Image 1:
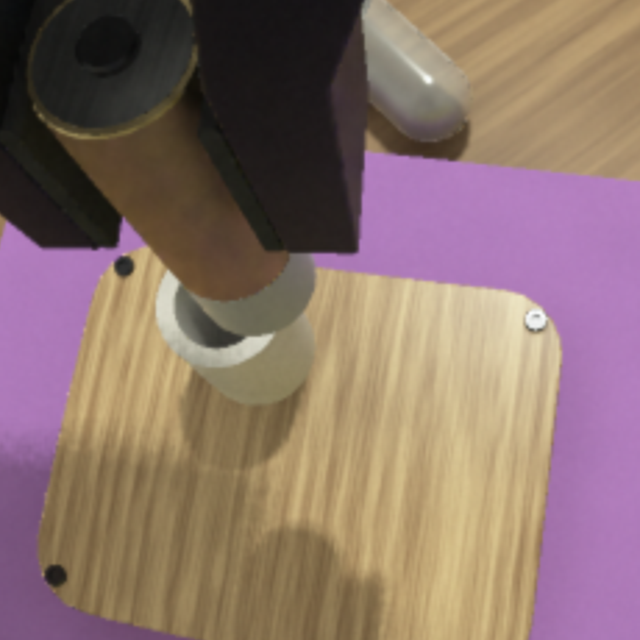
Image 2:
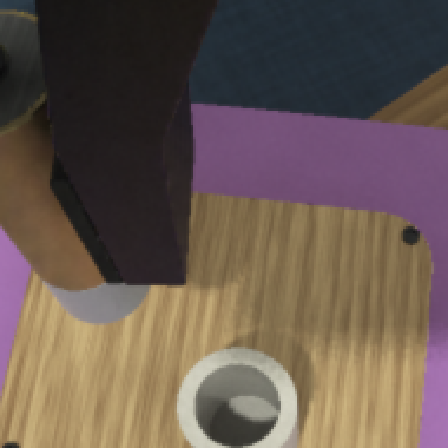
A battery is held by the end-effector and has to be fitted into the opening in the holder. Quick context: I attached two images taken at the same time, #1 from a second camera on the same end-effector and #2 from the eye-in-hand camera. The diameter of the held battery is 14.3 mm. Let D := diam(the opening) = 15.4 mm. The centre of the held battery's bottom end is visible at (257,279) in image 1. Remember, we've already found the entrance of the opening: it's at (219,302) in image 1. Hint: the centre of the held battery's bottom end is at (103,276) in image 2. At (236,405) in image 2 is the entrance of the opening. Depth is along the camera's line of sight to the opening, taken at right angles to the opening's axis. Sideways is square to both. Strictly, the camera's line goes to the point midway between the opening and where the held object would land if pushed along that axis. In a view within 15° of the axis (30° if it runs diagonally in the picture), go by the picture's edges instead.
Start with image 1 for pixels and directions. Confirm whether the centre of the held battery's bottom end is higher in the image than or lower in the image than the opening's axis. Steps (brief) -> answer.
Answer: Tip at (257,279), opening at (219,302)
Gap along the axis ≈ 38.7 mm
Pushed straight in, it lands at (314,362)
Its miss has a component of 57.7 px down in the image
Scale that way ≈ 6.16 px/mm
Offset = 57.7 / 6.16 = 9.4 mm
Final answer: Lower
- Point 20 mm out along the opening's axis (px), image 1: (182,257)
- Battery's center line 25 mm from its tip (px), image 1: (199,191)
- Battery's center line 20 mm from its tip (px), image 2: (66,215)
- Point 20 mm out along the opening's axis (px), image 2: (226,377)
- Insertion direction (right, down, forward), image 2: [0.00, 0.43, 0.90]
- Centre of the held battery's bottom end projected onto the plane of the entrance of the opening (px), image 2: (150,353)
